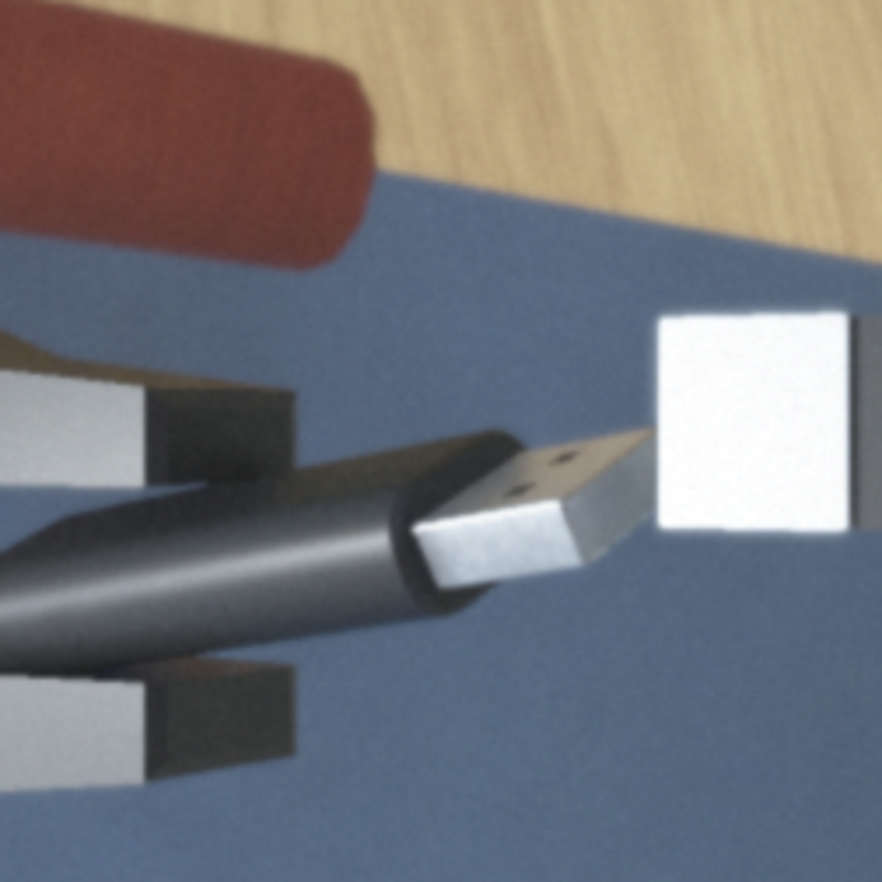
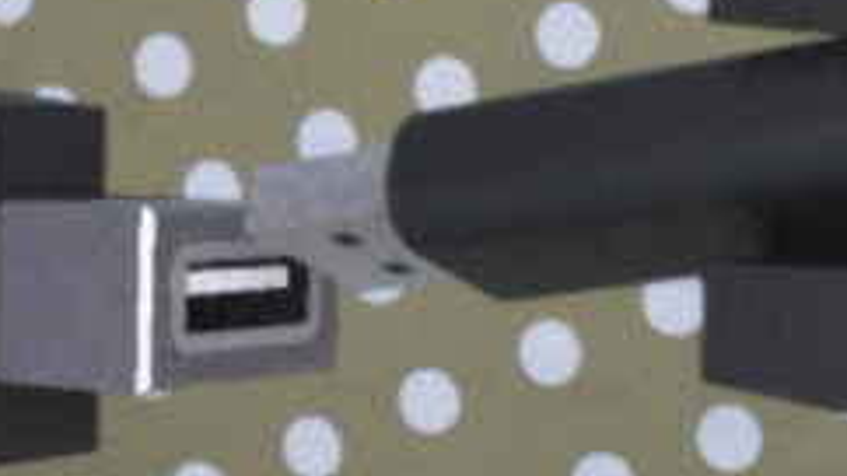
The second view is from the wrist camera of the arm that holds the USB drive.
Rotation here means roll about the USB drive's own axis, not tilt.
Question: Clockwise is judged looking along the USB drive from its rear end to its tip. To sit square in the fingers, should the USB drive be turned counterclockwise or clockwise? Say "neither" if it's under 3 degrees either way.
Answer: Counterclockwise
